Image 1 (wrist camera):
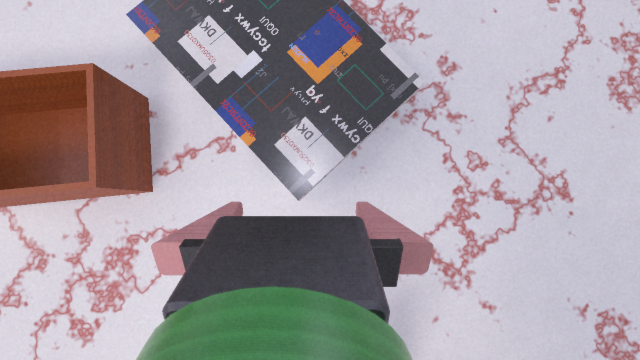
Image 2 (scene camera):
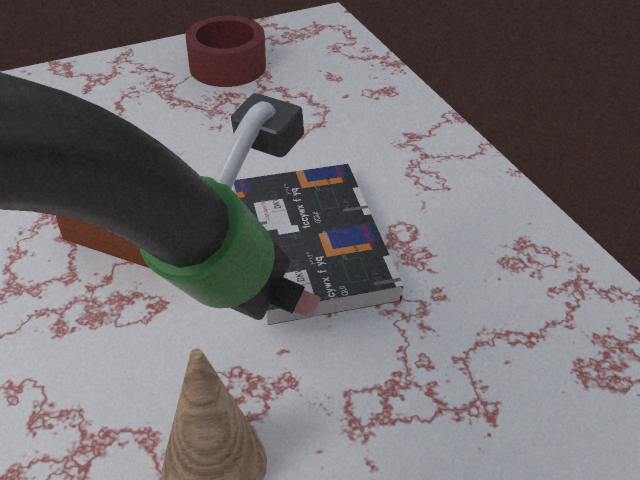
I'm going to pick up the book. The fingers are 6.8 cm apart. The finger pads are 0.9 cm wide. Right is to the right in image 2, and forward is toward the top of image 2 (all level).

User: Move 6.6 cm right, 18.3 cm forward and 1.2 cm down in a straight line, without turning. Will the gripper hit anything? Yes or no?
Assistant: No
